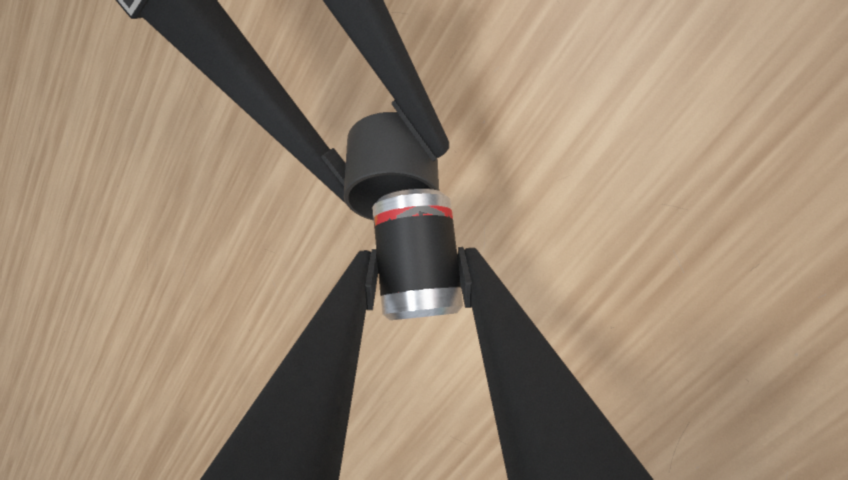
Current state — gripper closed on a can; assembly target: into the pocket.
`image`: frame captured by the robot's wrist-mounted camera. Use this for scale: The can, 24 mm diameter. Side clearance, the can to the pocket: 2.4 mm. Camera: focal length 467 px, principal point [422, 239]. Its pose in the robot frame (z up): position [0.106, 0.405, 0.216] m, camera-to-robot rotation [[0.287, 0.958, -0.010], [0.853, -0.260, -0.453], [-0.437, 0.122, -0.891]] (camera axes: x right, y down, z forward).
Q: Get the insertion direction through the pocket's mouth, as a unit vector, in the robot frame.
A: [-0.86, 0.00, -0.51]

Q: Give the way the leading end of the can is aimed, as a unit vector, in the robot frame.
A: [-0.97, 0.09, -0.22]

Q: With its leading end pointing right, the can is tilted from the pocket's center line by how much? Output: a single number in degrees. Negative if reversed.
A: -5

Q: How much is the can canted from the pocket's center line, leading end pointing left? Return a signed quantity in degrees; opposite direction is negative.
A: 5

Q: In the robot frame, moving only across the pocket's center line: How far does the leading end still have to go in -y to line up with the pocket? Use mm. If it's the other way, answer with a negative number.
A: 11.3

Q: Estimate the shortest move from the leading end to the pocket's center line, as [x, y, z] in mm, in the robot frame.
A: [3.0, -11.3, -5.1]

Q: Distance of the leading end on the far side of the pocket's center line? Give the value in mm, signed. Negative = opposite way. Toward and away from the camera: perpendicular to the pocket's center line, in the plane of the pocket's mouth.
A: -11.1

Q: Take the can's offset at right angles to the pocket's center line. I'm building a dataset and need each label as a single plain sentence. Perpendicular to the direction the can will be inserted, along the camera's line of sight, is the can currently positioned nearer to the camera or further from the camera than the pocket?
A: It is positioned nearer to the camera.

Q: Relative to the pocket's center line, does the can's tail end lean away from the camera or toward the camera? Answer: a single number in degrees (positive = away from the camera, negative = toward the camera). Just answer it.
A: 17

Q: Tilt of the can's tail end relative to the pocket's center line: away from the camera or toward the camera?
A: away
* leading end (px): [411, 198]
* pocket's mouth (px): [391, 199]
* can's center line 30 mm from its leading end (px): [421, 296]
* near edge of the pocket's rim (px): [390, 174]
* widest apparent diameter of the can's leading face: 65 px
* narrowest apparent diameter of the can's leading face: 17 px
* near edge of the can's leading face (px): [412, 189]
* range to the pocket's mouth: 15.7 cm
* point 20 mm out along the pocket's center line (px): [391, 253]
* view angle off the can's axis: 75°
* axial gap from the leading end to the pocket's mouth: 6.5 mm
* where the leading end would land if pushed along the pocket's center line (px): [410, 180]
